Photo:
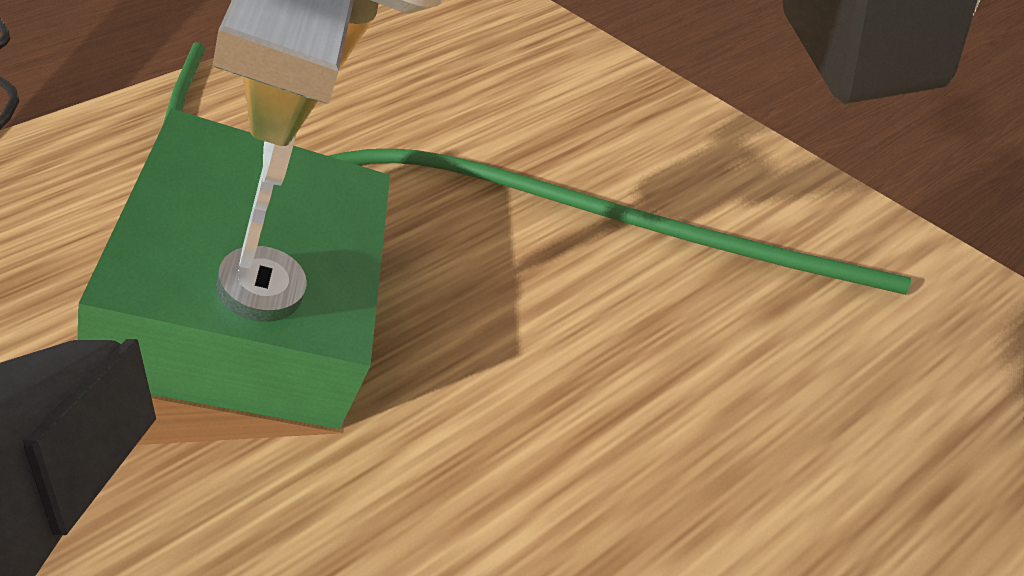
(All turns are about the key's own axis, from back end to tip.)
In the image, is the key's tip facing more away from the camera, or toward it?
Away
